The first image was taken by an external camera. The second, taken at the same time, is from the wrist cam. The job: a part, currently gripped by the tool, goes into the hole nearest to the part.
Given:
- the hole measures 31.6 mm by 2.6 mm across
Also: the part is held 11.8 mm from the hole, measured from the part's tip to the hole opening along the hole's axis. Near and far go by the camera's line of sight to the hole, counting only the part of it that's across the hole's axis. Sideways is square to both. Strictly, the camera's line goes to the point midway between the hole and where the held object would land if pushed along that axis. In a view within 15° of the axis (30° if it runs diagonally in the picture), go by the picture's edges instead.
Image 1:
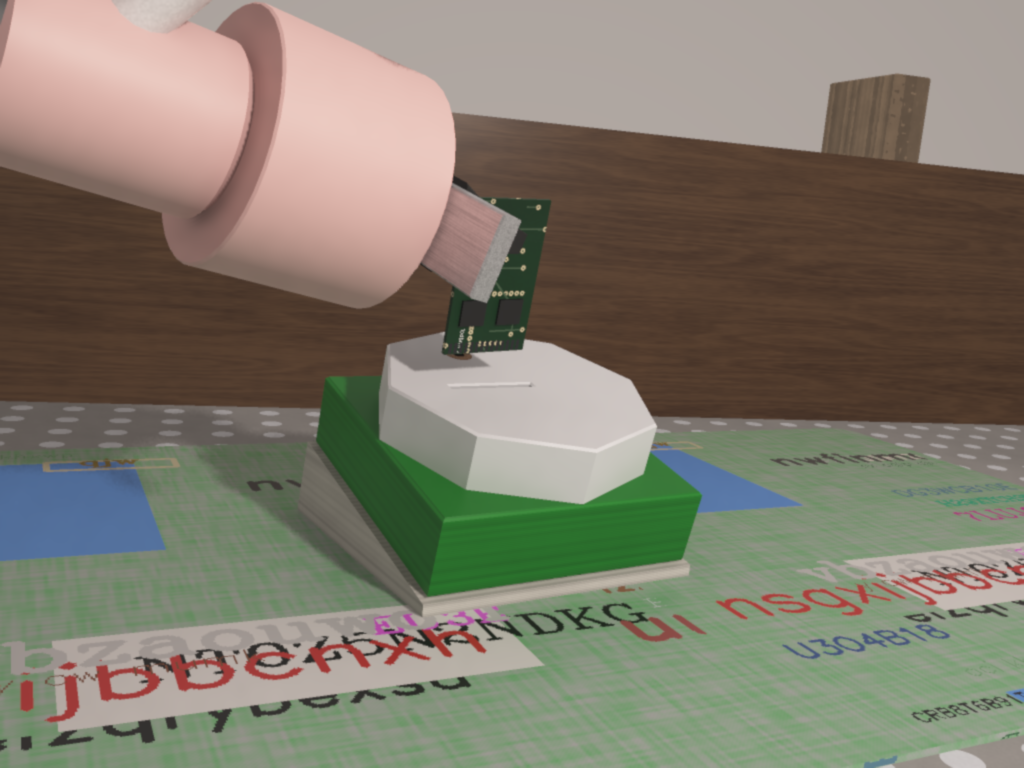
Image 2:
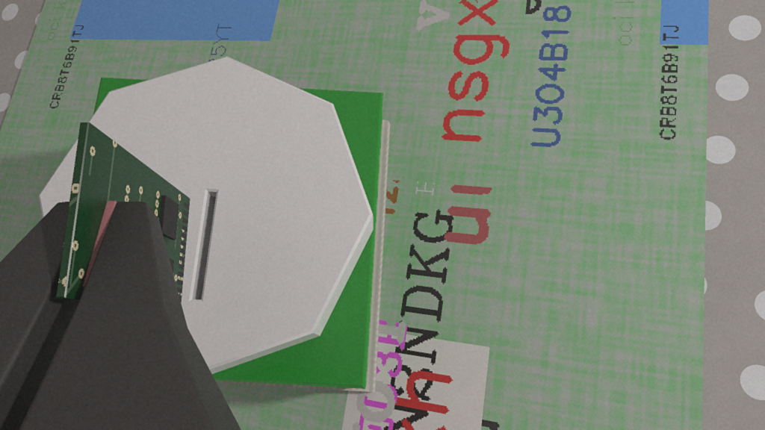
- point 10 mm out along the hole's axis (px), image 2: [192, 235]
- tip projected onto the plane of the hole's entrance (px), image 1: [476, 384]
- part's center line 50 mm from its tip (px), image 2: [78, 208]
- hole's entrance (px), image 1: [492, 385]
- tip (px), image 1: [482, 351]
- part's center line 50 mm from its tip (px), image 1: [509, 203]
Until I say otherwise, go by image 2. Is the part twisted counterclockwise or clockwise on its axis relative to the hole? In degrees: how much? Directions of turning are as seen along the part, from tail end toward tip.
counterclockwise, 3°
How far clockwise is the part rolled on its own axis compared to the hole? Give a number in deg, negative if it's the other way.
-3
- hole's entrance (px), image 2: [204, 243]
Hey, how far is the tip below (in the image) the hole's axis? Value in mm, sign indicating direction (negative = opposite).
+5.6
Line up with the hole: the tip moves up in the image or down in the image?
up
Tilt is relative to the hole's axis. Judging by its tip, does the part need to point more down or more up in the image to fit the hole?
down
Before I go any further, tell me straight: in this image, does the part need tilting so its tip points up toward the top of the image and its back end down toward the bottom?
No
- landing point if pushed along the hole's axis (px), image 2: [196, 263]
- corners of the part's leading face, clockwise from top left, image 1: [441, 353], [519, 348], [522, 350], [443, 355]
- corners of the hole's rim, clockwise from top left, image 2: [207, 190], [216, 191], [200, 299], [191, 299]
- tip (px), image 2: [182, 255]
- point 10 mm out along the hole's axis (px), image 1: [498, 358]
